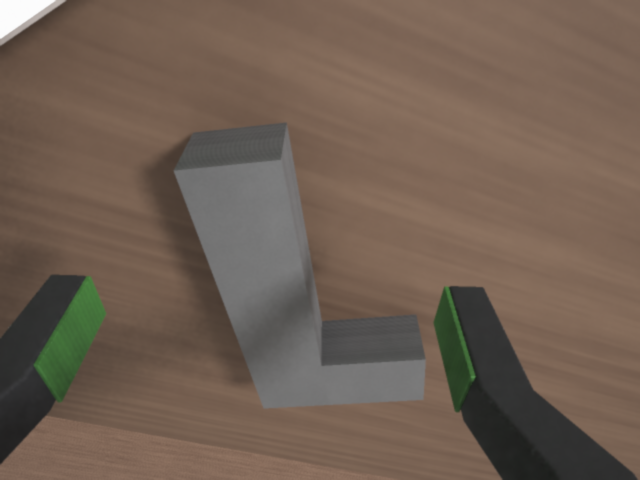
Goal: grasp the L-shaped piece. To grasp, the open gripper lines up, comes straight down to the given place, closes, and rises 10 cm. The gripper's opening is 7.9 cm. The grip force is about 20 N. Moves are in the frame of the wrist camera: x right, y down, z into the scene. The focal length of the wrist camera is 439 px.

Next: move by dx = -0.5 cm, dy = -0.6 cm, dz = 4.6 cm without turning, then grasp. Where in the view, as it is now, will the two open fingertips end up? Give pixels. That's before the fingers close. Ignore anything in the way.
(152, 258) and (385, 265)

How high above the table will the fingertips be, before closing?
1.0 cm

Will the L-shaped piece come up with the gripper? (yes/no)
yes

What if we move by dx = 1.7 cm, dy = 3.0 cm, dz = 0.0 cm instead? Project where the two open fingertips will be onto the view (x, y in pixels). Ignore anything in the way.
(173, 422) and (512, 431)

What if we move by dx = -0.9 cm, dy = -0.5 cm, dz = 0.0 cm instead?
(62, 272) and (401, 281)

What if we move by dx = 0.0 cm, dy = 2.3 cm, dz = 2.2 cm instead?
(138, 368) and (417, 375)

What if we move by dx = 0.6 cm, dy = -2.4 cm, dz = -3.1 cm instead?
(37, 172) and (523, 188)
